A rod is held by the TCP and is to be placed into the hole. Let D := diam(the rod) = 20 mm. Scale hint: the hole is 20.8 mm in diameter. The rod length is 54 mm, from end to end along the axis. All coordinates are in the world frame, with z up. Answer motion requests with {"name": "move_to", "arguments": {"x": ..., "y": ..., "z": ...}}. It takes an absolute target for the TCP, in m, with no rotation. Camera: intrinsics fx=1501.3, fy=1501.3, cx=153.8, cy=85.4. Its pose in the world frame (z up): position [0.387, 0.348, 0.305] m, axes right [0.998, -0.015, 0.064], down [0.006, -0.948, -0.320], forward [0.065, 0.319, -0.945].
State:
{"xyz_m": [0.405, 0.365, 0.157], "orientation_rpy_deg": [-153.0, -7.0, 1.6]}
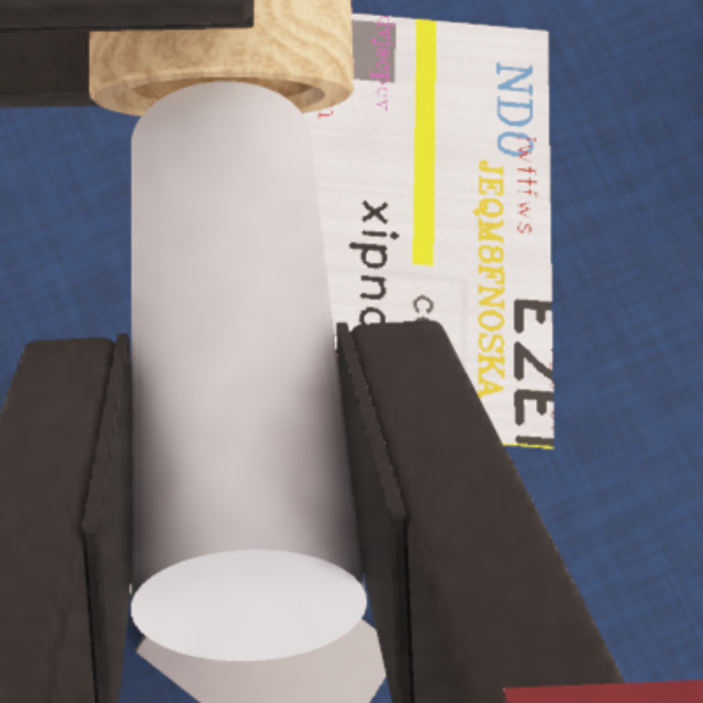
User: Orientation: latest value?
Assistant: [-153.0, -7.0, 1.6]
